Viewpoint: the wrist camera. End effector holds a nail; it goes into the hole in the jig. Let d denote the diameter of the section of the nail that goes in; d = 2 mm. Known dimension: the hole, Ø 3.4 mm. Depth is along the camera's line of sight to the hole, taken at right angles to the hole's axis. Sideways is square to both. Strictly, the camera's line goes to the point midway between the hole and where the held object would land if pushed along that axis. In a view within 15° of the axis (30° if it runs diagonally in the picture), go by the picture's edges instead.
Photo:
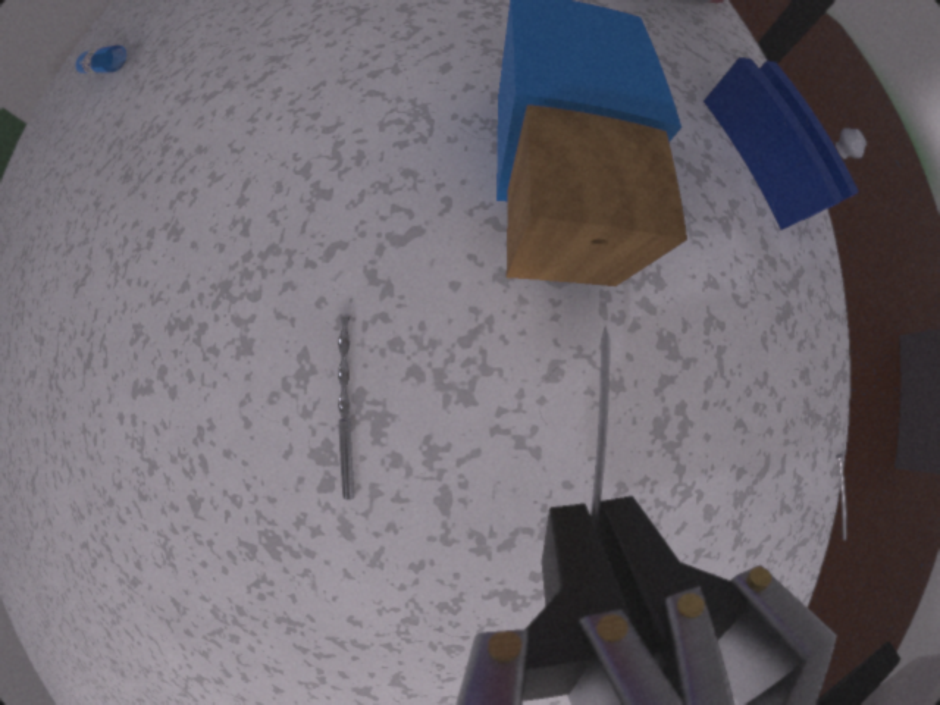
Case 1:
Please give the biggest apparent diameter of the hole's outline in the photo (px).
15

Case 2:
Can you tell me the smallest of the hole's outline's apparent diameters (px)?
6

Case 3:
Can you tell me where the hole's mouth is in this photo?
(599, 242)

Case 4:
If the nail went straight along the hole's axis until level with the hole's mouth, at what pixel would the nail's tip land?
(602, 242)

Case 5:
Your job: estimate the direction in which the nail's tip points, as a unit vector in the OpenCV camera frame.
[0.04, -1.00, 0.08]

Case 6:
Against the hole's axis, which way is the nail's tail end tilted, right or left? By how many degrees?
0°

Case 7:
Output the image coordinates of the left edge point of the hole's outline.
(591, 242)

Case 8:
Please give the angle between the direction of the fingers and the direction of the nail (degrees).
66

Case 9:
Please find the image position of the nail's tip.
(605, 325)

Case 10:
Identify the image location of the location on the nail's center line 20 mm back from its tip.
(602, 423)
